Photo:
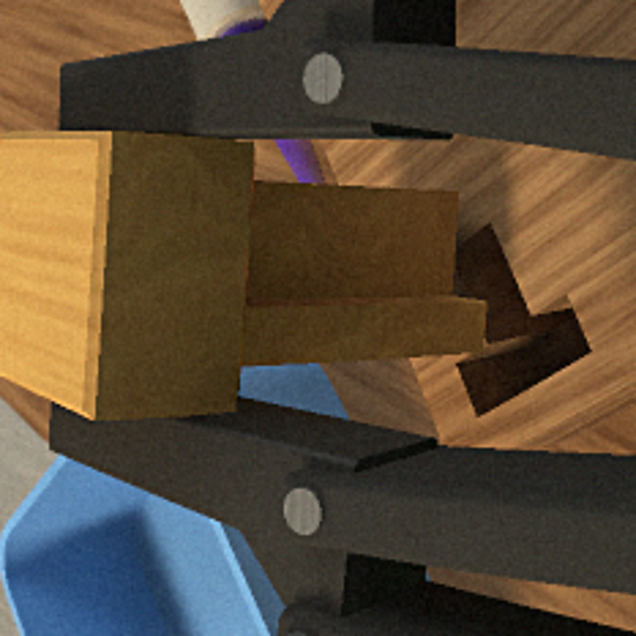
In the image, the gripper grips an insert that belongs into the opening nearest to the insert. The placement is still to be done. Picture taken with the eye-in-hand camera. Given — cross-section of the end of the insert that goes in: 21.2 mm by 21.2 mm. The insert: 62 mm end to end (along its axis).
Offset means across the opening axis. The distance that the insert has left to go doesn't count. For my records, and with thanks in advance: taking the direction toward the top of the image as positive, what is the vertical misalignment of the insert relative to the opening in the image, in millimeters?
+7.5 mm
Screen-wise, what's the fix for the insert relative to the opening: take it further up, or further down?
Take it further down on the screen.
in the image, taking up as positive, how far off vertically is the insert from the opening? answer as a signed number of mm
+7.5 mm
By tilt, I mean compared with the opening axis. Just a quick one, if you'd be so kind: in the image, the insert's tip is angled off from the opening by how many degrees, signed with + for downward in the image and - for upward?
+6°
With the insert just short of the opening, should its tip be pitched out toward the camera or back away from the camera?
Back away from the camera
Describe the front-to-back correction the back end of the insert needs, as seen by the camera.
Leaning toward the camera
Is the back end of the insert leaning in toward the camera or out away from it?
away
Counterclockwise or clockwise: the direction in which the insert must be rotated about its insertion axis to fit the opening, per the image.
counterclockwise
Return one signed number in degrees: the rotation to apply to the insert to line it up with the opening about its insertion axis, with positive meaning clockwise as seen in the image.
-32
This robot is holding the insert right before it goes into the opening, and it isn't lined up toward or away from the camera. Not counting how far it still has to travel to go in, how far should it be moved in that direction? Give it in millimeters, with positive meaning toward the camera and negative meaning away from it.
+7.5 mm
